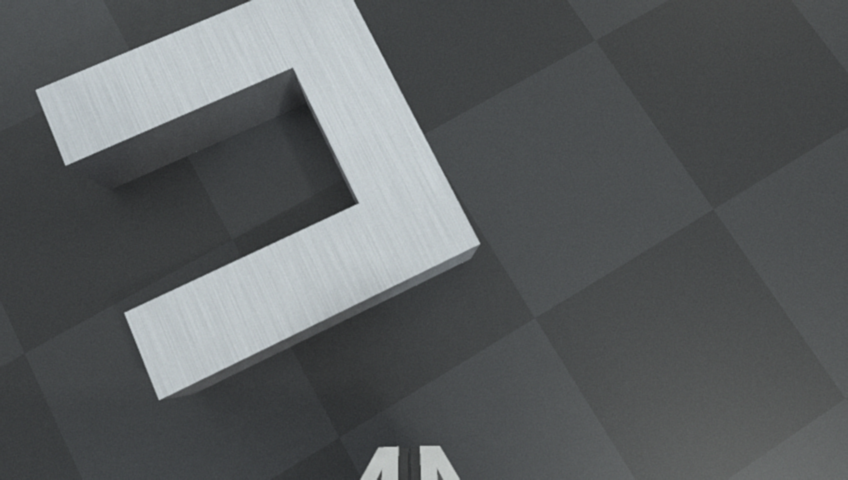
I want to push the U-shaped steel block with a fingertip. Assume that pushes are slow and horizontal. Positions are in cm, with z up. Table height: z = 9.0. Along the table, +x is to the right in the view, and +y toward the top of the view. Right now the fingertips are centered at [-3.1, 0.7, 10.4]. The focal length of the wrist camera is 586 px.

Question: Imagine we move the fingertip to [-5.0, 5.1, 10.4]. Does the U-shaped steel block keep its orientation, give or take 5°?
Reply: Yes.

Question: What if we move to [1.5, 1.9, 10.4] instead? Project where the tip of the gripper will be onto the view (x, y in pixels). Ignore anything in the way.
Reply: [636, 395]

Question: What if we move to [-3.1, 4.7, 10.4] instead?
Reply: [410, 255]
